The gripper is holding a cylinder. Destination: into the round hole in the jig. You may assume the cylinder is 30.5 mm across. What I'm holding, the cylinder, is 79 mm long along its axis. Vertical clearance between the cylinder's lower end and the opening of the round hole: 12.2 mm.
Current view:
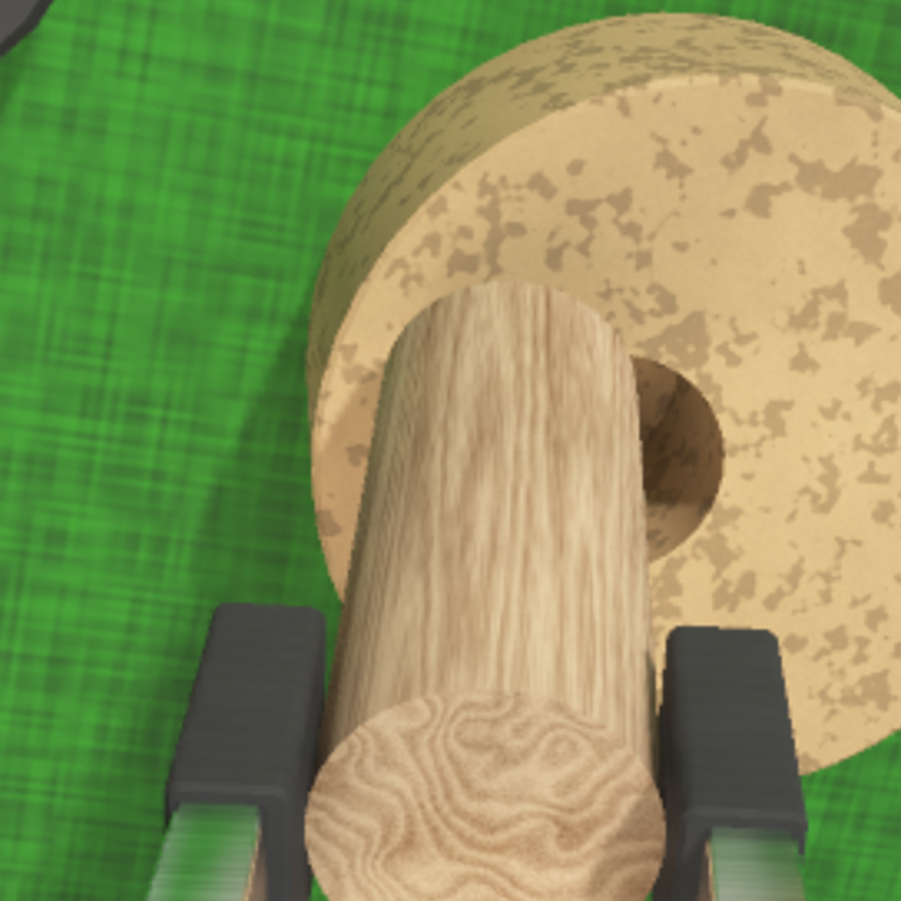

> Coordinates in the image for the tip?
(509, 396)
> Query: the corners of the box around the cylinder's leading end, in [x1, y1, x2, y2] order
[381, 281, 636, 506]
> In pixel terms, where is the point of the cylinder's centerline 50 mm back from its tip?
(495, 639)
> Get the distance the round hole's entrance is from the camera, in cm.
26.2 cm
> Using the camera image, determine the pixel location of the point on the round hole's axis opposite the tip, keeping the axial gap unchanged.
(622, 507)
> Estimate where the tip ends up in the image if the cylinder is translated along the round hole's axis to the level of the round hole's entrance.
(498, 360)
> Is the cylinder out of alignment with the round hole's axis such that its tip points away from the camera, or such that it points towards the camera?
towards
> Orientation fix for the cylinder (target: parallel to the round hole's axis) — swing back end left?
no
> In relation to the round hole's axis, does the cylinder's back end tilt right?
no
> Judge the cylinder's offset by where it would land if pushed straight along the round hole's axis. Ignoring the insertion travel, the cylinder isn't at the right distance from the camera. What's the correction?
Move it farther from the camera.
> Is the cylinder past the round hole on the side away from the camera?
No
